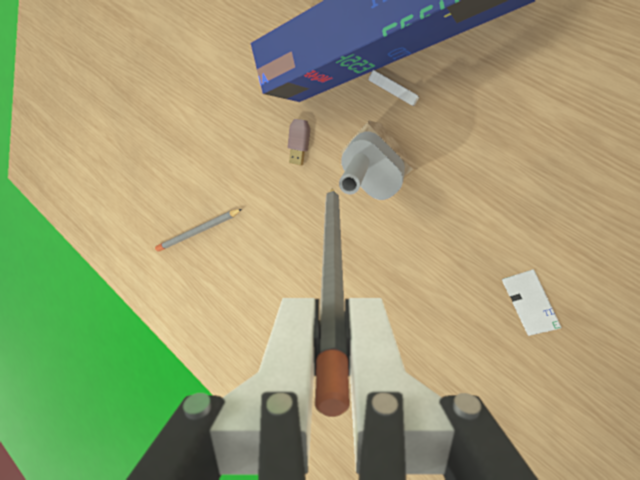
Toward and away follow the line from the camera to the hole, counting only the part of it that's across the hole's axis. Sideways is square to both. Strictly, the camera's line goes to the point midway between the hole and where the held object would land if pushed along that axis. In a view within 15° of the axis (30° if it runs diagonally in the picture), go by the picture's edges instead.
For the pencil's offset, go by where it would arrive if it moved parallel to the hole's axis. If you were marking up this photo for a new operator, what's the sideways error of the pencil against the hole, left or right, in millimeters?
Left, 7 mm
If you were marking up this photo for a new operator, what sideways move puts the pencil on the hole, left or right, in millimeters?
Right, 7 mm
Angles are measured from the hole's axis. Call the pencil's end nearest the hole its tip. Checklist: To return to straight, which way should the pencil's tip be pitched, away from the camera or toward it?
The tip should be pitched 8° toward the camera.
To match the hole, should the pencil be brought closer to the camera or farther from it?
Closer
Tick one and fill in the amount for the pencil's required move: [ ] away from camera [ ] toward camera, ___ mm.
Toward camera, 7 mm
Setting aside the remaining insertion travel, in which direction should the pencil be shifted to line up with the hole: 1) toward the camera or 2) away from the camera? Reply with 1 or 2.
1
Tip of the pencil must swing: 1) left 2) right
2
